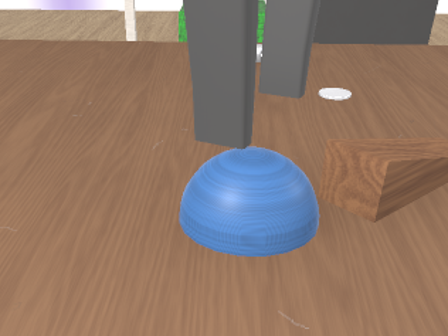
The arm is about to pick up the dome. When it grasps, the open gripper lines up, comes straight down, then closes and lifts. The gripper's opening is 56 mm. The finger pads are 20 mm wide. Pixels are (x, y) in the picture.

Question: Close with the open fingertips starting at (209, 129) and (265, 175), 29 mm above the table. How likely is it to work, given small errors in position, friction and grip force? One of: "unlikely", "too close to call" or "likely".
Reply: unlikely
